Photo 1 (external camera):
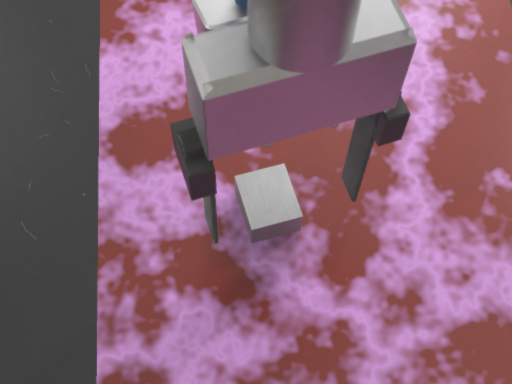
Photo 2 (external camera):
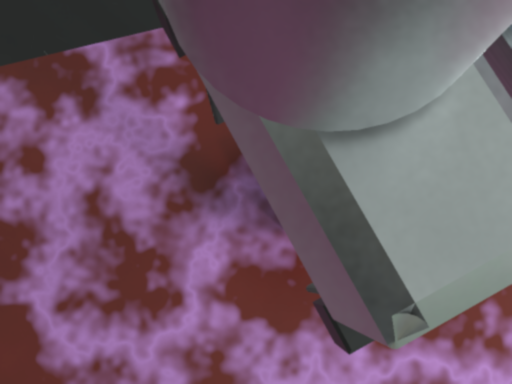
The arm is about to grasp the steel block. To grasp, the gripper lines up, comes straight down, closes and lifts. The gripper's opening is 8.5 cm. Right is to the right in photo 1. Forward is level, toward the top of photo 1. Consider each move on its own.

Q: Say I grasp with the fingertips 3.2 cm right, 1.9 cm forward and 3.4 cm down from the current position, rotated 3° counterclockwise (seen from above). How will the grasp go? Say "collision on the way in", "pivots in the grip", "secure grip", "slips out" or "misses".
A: collision on the way in

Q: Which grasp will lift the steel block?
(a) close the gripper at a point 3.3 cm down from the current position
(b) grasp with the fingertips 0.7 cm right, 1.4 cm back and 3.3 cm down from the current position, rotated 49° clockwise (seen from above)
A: (a)

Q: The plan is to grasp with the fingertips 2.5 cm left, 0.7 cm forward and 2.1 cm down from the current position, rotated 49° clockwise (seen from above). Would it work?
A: No

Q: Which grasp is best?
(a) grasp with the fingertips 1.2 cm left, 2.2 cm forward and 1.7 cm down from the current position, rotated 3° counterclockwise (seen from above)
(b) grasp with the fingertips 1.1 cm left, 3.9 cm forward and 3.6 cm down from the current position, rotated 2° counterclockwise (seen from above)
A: (b)

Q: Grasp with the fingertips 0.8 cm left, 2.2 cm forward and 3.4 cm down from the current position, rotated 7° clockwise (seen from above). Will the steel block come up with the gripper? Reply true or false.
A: true

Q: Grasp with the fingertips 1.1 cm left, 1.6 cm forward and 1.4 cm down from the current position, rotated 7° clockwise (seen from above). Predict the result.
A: The fingers miss it, and close on air.

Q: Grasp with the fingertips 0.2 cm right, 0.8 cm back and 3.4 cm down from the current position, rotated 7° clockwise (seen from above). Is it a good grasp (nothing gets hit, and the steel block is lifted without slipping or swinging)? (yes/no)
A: no

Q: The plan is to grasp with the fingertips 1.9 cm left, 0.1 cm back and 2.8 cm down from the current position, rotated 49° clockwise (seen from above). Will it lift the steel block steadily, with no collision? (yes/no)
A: no

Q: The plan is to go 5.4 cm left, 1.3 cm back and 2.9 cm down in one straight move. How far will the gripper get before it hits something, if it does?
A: About 4.5 cm
